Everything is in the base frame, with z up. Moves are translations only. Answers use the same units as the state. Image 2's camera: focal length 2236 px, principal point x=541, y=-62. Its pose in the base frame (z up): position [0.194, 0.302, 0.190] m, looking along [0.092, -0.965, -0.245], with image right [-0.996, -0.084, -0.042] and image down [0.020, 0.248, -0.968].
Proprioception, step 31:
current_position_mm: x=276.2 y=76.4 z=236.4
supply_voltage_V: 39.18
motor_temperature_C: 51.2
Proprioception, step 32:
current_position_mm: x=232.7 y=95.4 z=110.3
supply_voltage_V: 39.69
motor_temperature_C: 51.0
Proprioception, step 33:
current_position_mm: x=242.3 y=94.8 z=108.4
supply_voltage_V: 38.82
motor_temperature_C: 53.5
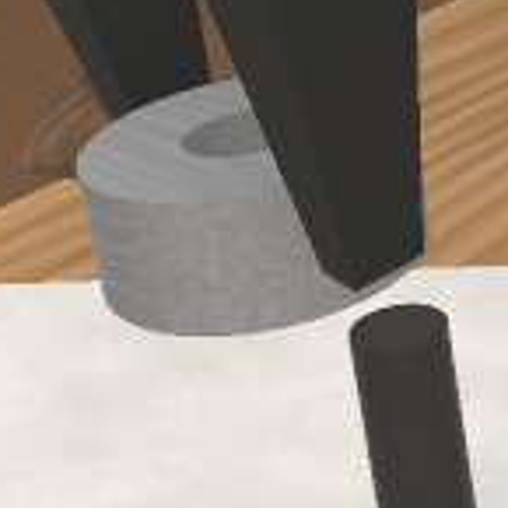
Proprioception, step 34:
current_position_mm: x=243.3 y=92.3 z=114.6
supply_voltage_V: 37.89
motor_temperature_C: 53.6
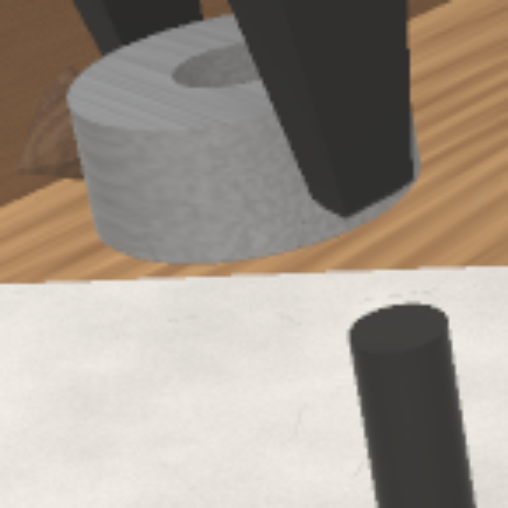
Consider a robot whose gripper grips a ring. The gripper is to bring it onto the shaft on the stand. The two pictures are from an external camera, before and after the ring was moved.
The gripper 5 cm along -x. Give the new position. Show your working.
Now at x=243.3 y=92.3 z=114.6
Move by x=-50.0 y=0.0 z=0.0
x: 243.3 - 50.0 = 193.3
y: 92.3 + 0.0 = 92.3
z: 114.6 + 0.0 = 114.6
So: x=193.3 y=92.3 z=114.6
